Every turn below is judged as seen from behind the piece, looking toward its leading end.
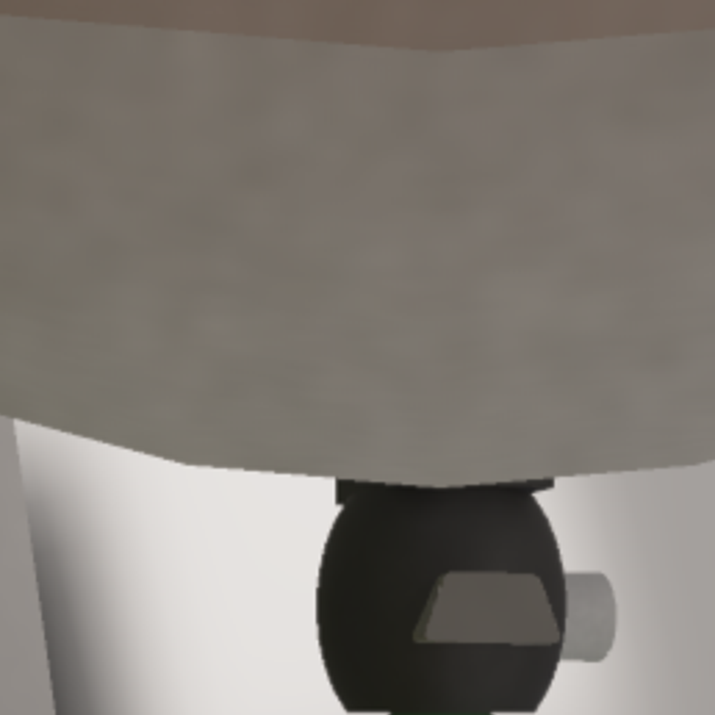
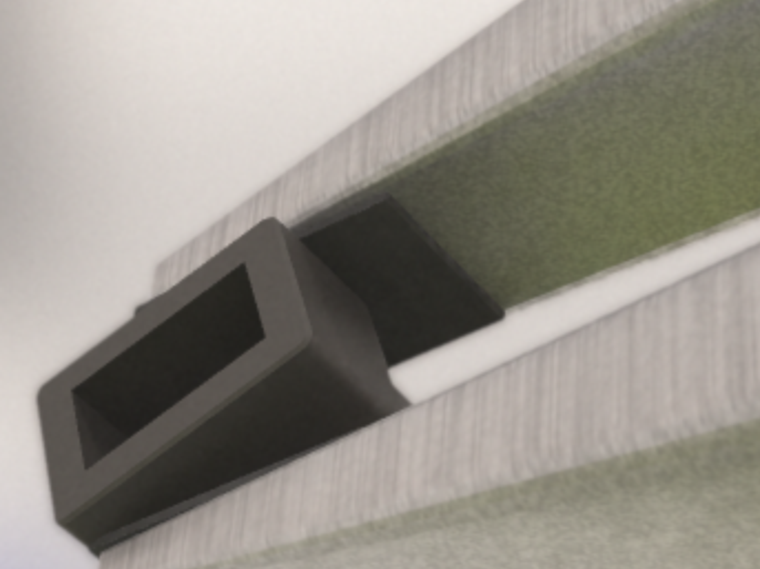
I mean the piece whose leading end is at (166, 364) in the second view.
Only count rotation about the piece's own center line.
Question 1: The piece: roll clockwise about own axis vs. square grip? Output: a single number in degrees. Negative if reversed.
19
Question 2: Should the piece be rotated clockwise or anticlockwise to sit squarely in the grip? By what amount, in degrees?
anticlockwise, 19°
